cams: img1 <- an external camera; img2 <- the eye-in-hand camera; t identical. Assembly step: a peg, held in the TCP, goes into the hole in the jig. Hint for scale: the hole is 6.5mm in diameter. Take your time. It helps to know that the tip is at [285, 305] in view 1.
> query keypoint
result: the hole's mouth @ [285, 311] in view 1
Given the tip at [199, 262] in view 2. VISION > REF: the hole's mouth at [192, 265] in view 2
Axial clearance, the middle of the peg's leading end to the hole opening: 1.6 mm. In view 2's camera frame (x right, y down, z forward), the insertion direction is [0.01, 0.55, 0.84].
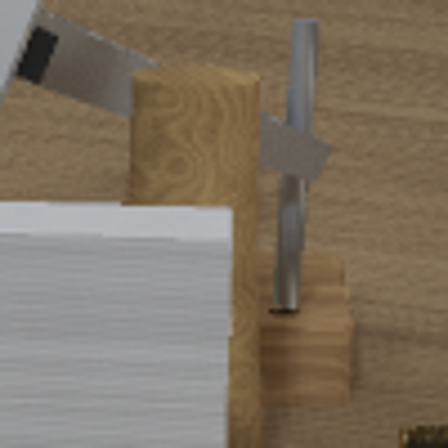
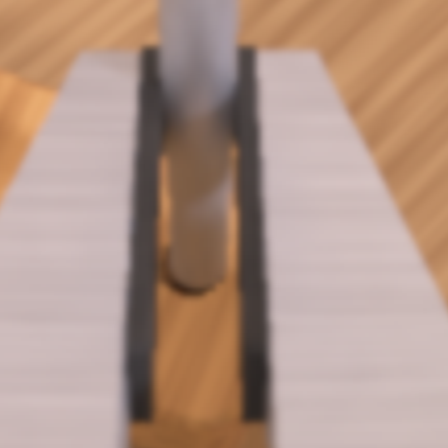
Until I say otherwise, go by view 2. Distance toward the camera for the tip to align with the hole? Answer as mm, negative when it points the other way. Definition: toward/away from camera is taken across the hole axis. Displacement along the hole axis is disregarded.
-0.3
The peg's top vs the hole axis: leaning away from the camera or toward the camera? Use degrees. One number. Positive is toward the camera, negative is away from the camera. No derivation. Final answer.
-2
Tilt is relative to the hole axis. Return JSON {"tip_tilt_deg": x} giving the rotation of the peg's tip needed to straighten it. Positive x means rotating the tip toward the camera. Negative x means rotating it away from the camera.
{"tip_tilt_deg": -2}
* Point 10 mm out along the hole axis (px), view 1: [286, 265]
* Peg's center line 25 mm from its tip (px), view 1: [294, 187]
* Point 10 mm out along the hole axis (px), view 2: [190, 228]
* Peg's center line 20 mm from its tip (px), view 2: [198, 174]
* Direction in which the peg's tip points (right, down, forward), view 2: [0.00, 0.57, 0.82]
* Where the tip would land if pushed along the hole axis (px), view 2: [199, 268]
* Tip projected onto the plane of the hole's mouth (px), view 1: [285, 312]
